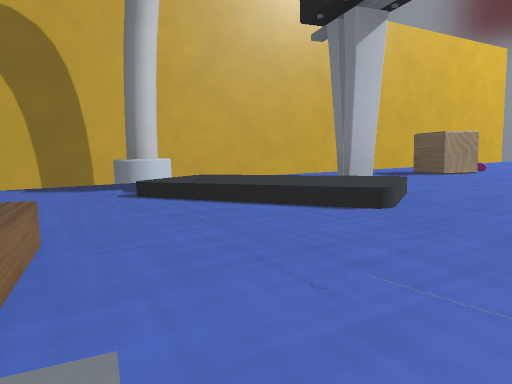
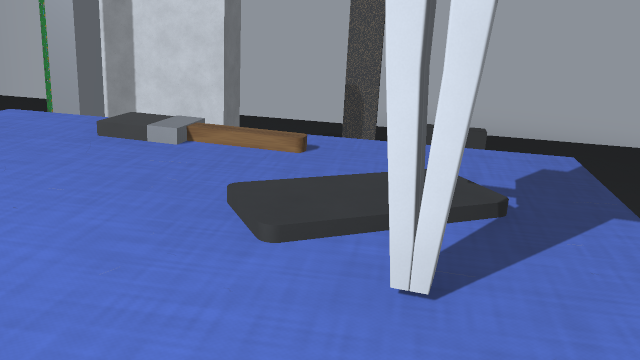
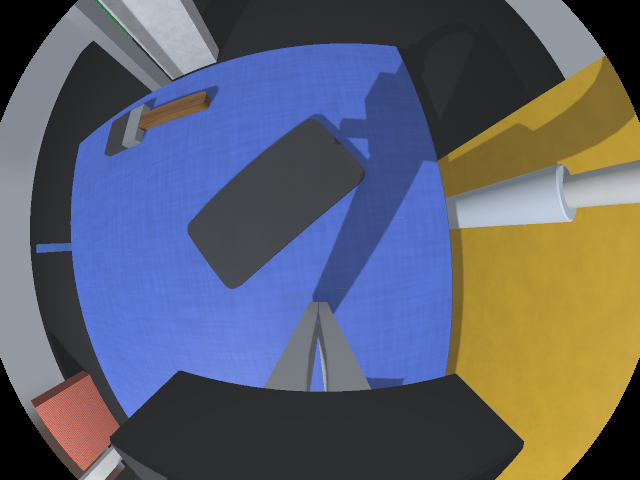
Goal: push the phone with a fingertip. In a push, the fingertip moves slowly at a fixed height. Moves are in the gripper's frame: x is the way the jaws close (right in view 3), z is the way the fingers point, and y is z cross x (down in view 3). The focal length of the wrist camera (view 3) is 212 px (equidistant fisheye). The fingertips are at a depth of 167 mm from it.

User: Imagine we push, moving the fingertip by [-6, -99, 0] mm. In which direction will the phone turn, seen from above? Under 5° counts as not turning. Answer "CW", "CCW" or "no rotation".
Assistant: CCW

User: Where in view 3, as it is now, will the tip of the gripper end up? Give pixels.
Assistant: [312, 192]

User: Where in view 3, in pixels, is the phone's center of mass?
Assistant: [270, 201]

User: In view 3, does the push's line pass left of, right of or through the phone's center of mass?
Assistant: Right of it
